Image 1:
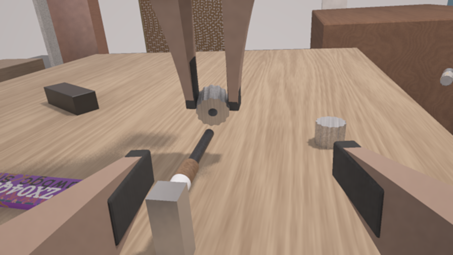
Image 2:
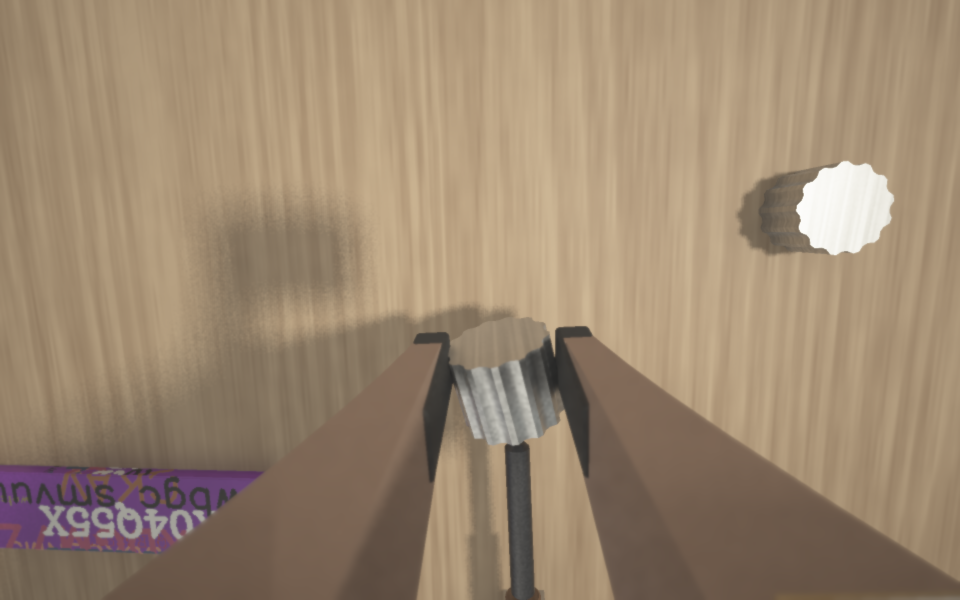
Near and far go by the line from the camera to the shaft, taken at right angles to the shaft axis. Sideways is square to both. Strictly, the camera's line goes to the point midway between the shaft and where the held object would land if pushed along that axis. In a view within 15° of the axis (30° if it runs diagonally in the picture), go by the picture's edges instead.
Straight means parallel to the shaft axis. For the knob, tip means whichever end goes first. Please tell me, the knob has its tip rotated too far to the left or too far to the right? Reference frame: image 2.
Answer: Too far to the right.

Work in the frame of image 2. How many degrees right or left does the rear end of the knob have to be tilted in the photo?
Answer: 11° right.

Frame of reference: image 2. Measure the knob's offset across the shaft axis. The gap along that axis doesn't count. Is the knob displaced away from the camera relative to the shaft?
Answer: No

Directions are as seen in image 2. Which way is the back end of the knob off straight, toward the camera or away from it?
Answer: Toward the camera, by 13°.

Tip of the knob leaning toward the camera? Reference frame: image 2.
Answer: No
